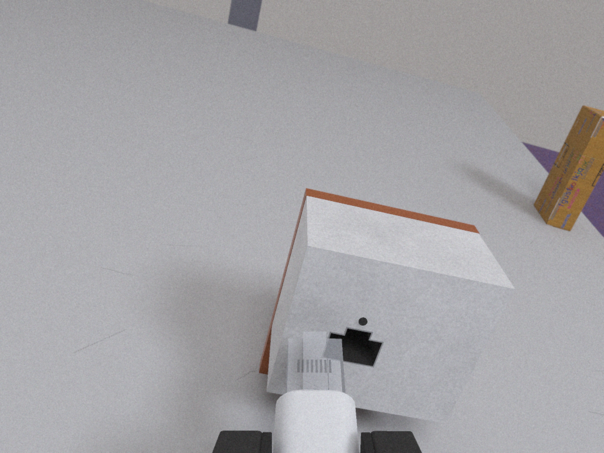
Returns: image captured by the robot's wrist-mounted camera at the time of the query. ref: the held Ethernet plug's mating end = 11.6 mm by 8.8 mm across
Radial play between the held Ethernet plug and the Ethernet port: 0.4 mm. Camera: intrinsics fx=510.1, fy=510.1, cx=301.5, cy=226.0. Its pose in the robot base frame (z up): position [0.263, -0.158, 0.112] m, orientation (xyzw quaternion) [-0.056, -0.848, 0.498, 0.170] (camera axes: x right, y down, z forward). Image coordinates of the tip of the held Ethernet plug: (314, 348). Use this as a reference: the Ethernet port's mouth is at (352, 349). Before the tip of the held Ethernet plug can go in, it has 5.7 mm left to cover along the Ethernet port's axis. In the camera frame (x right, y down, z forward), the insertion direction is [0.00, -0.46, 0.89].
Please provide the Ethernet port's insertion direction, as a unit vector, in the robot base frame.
[-0.27, -0.96, 0.00]

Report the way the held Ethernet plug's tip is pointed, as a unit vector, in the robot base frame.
[-0.24, -0.96, 0.14]

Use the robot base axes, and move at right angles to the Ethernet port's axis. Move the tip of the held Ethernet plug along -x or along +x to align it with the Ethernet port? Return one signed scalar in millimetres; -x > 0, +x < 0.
9.7

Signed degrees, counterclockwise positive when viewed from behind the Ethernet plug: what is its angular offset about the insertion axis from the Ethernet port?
+13

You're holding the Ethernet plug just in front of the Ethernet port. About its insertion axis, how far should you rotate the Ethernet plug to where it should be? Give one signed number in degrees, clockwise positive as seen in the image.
+13°

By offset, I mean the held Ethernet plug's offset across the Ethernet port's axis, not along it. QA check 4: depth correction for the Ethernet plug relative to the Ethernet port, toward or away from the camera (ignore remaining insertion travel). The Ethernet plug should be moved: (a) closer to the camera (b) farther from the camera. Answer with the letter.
b

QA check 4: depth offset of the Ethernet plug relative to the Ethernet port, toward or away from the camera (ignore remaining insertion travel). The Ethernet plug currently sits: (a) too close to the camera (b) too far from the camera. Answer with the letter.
a

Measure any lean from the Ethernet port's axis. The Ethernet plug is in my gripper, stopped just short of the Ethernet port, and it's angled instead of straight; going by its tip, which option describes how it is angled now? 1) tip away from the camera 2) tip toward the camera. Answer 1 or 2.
2

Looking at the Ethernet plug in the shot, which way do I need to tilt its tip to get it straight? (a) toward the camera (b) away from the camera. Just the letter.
b

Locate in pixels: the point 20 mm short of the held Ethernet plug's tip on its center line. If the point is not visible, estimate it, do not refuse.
(315, 430)

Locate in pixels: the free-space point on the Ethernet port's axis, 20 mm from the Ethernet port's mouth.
(361, 417)

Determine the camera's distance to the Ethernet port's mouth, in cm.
12.4 cm

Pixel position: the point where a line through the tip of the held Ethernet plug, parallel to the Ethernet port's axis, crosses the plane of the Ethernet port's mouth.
(313, 331)

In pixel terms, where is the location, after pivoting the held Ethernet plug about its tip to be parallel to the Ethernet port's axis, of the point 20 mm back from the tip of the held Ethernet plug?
(316, 420)
